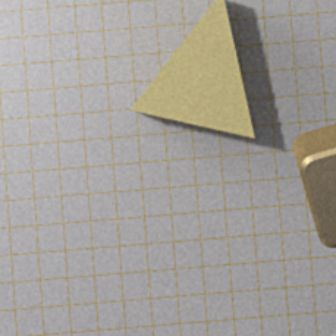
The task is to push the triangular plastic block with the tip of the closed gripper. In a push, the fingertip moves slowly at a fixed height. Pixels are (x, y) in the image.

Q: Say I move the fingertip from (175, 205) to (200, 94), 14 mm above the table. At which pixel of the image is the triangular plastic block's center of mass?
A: (203, 81)

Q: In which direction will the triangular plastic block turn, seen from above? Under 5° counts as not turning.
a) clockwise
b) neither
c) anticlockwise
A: b
